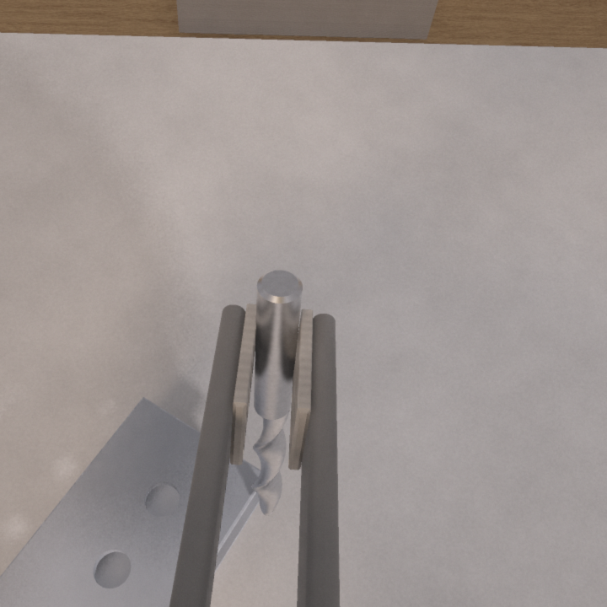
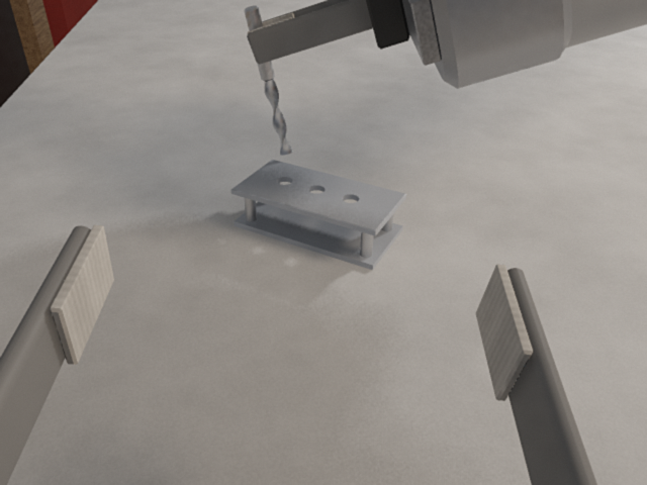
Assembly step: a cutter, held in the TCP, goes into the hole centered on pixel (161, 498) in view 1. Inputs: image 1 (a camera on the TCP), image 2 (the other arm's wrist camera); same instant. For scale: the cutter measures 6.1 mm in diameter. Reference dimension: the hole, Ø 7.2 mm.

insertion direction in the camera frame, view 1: [-0.09, 0.51, 0.86]
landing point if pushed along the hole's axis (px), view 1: [265, 505]
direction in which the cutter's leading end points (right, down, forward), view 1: [-0.07, 0.67, 0.74]
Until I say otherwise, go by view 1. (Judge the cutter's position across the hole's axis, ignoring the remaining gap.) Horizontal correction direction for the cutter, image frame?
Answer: left
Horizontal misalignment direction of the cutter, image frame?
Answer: right
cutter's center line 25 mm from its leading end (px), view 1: [269, 439]
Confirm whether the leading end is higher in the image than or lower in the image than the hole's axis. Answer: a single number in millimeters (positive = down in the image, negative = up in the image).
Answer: +0.8
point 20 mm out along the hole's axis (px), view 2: [283, 137]
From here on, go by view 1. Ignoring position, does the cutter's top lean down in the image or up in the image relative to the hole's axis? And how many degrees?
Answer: 11 degrees up
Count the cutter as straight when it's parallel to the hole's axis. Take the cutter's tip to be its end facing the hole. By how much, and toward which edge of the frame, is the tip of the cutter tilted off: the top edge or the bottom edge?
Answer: 11° toward the bottom edge
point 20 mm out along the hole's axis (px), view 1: [151, 470]
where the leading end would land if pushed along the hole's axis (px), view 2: [286, 158]
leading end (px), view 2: [286, 153]
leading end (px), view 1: [265, 502]
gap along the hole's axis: 2.8 mm
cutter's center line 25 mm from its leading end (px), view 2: [274, 102]
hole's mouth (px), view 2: [284, 180]
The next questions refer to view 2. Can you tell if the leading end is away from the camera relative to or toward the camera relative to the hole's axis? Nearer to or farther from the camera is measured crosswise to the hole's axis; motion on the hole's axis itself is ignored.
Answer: away
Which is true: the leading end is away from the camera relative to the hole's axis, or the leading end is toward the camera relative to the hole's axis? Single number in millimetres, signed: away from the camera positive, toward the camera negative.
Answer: +21.3
